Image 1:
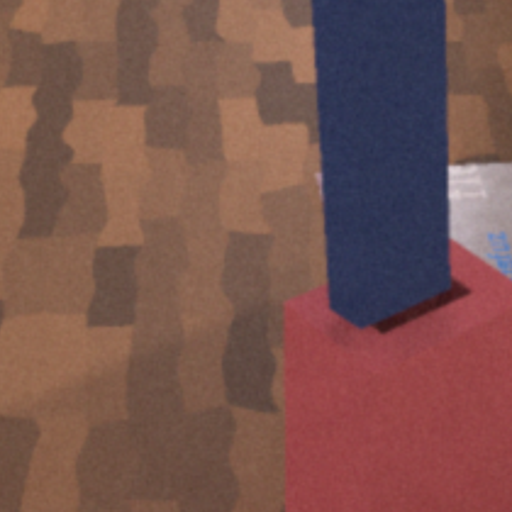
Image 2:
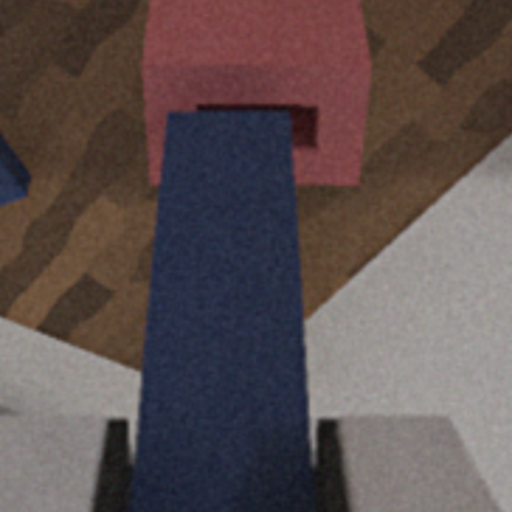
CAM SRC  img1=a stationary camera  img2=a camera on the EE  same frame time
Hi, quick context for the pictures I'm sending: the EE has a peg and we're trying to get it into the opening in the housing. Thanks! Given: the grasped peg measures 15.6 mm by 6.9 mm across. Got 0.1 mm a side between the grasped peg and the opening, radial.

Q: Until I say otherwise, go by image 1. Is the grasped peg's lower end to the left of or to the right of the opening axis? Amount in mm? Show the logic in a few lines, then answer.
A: Leading end at [390, 298], opening at [411, 299]
Gap along the axis ≈ 1.5 mm
Pushed straight in, it lands at [390, 307]
Its miss has a component of 20.8 px to the left
Scale that way ≈ 7.31 px/mm
Offset = 20.8 / 7.31 = 2.8 mm
Answer: left, 2.8 mm
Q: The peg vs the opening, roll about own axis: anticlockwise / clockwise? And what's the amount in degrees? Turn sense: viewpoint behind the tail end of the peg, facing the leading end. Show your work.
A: Across its leading end, its midline runs from [344, 319] to [434, 278]
Matched to the opening, that would run from [344, 319] to [434, 278]
So it's rolled about 0°
Answer: 0°
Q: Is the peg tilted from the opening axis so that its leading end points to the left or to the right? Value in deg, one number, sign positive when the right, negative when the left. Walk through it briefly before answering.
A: Leading end at [390, 298]
30 mm back along its center line: [382, 97]
If it were straight, that would be at [397, 105]
The difference has a component of 14.8 px to the left
At about 7.88 px/mm, that's 14.8 / 7.88 = 1.9 mm
Its tail end leans asin(1.9 / 30) = 4° that way, so its leading end points to the right
Answer: +4
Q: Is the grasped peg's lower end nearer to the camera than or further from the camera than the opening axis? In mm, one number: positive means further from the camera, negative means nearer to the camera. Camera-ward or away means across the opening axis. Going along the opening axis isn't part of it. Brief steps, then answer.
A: Image 1: leading end at [390, 298], opening at [411, 299]
Image 2: leading end at [228, 133], opening at [255, 127]
Let g be the gap along the axis, d the offset away from image 1's camera, and s the offset to the right in image 1
s ≈ -2.8 mm
In image 1 it looks 0.0 mm out along the axis: 0.81 g + 0.58 d = 0.0
In image 2 it looks 0.7 mm out along the axis: 0.62 g - 0.58 d + 0.53 s = 0.7
Solving: g = 1.5 mm, d = -2.1 mm
Answer: -2.1
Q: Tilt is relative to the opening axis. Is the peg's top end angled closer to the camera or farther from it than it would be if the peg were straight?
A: It's angled farther from the camera.
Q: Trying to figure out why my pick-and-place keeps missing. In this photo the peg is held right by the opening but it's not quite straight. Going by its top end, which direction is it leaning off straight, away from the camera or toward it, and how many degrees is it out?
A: Away from the camera, 4°
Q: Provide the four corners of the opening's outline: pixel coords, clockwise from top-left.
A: [349, 307], [438, 267], [472, 291], [382, 332]
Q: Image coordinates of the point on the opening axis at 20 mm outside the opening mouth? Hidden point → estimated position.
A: [416, 175]
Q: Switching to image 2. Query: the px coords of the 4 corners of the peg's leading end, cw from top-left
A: [167, 110], [289, 111], [288, 155], [169, 155]
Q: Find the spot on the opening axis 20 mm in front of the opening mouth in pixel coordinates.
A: [257, 232]
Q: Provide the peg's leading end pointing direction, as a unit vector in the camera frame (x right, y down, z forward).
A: [0.01, -0.76, 0.65]
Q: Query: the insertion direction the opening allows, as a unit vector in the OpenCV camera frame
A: [0.00, -0.82, 0.58]
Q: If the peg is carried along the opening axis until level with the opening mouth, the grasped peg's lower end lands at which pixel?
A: [228, 126]
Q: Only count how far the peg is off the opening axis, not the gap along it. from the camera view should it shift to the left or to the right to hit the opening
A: to the right
